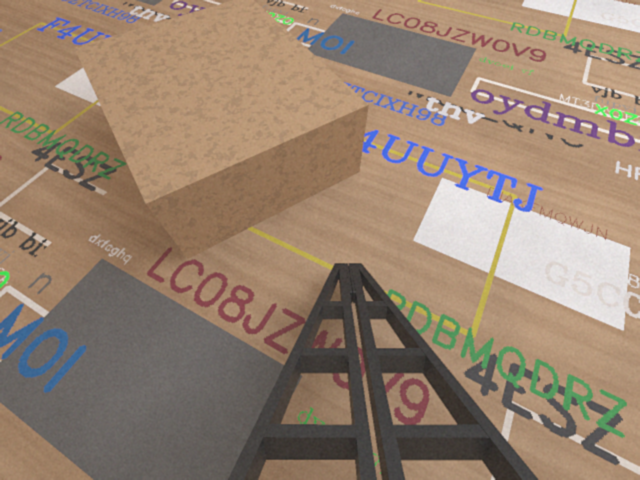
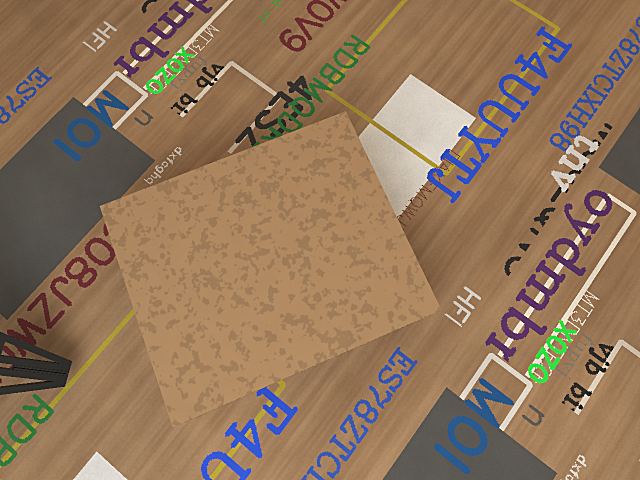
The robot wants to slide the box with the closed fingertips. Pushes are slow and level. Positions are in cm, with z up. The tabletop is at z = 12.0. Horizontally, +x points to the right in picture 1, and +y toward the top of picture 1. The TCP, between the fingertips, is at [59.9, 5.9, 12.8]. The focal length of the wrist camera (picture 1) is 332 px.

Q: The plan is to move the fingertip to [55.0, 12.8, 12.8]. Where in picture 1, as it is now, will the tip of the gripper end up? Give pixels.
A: [243, 143]

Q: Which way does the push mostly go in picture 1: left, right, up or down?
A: up

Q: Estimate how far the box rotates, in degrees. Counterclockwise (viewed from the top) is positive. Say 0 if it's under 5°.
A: 0
